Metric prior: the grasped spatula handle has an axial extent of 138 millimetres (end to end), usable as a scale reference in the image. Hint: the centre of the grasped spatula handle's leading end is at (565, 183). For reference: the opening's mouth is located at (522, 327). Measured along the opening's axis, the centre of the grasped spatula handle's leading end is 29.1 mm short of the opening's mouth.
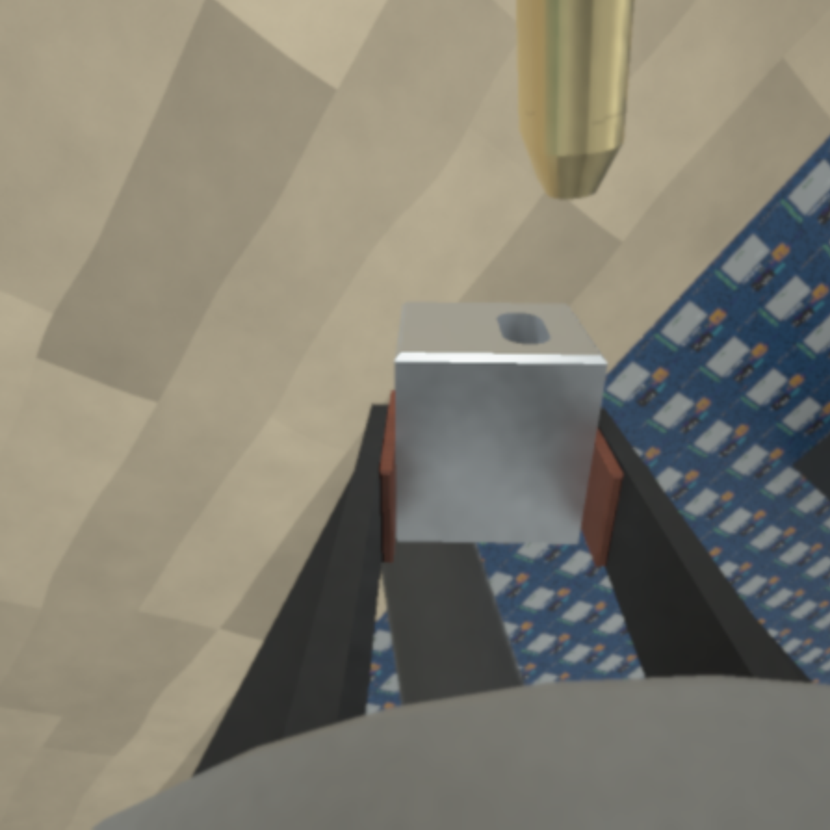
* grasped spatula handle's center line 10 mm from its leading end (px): (568, 48)
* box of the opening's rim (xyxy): [496, 312, 550, 344]
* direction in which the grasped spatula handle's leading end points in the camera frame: [0.12, 0.82, 0.56]
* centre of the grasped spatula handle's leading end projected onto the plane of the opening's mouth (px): (533, 469)
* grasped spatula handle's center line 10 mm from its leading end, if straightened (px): (581, 47)
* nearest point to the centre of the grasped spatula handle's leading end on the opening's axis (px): (539, 147)
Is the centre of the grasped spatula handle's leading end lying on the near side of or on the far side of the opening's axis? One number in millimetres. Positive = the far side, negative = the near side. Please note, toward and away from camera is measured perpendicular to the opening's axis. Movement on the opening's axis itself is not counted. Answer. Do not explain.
-44.5
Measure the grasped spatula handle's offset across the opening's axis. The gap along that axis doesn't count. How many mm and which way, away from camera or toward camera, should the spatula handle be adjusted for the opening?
44.5 mm away from the camera.
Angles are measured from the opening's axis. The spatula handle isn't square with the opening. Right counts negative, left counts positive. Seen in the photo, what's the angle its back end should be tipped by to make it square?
-6°
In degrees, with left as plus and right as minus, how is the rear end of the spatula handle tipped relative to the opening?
+6°
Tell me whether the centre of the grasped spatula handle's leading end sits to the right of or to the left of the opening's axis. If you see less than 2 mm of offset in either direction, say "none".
right
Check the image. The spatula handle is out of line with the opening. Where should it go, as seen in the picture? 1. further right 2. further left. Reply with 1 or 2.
2
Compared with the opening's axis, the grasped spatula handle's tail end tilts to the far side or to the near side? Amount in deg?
near side, 9°
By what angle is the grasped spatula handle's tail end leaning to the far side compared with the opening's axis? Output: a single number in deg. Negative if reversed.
-9
